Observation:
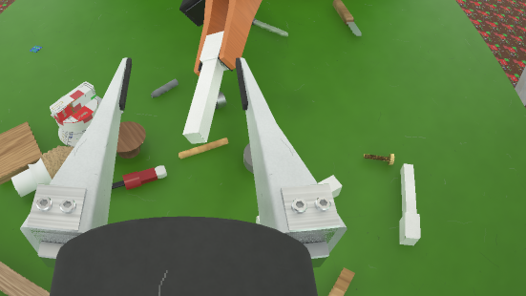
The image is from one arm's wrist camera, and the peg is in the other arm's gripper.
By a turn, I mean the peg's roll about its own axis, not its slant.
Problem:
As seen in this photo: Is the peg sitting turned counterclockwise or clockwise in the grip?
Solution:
clockwise
